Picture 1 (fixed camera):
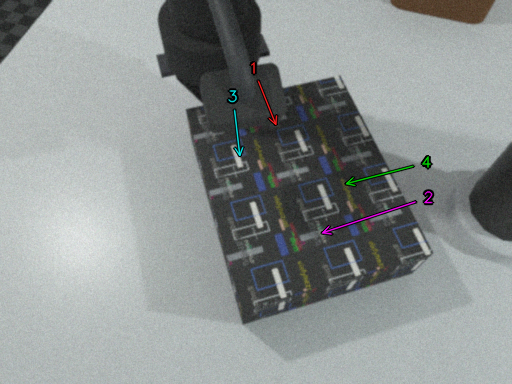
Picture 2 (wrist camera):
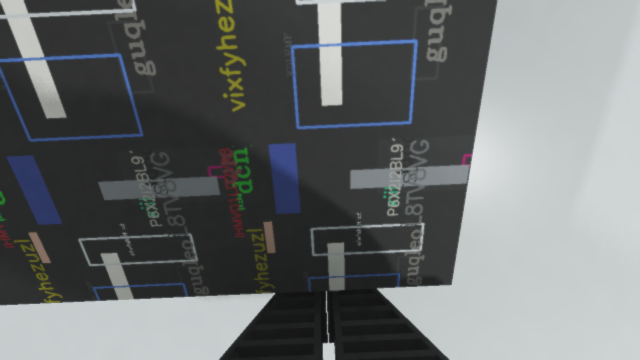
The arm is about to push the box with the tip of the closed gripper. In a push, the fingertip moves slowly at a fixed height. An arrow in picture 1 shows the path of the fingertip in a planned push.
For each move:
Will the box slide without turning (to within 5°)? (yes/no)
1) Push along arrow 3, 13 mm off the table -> no
